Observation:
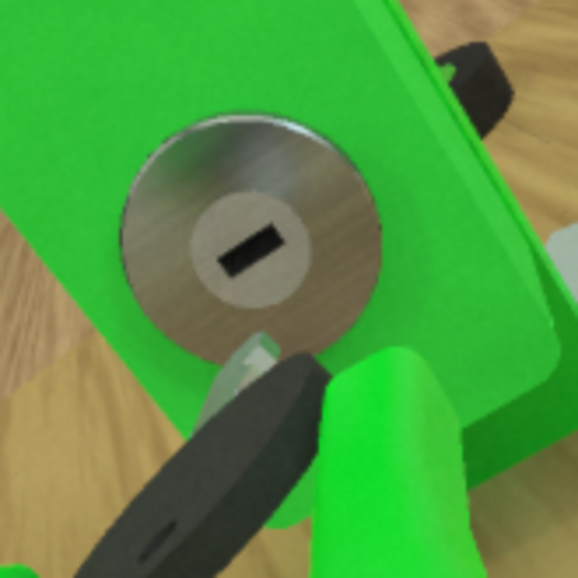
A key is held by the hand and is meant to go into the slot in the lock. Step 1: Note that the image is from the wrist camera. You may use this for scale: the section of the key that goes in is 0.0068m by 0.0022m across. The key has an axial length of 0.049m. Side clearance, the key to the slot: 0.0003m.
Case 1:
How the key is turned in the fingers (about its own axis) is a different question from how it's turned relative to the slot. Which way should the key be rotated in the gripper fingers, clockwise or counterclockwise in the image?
Clockwise
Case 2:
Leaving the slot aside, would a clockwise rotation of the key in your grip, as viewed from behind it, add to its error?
No
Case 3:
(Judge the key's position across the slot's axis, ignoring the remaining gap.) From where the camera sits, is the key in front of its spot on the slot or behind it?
behind
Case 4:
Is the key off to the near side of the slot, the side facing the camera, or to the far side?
far
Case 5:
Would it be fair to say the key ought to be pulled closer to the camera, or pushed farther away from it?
pulled
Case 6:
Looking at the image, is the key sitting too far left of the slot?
No
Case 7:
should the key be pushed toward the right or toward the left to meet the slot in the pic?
toward the left
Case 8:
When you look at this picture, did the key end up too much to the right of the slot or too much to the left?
right
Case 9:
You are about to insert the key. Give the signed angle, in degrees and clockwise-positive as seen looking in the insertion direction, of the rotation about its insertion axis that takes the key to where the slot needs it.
+11°
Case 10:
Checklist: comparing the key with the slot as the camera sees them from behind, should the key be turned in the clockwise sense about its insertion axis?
Yes
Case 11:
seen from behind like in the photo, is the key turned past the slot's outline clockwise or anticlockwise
anticlockwise
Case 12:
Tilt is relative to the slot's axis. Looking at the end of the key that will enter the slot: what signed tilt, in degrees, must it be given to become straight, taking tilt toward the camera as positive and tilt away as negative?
4°
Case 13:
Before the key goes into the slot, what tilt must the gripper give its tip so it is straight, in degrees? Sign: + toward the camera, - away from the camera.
+4°
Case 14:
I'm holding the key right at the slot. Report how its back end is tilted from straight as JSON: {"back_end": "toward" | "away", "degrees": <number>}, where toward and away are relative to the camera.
{"back_end": "toward", "degrees": 4}
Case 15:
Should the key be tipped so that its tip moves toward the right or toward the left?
Its tip should move toward the left.
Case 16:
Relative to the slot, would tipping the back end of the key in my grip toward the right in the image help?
Yes
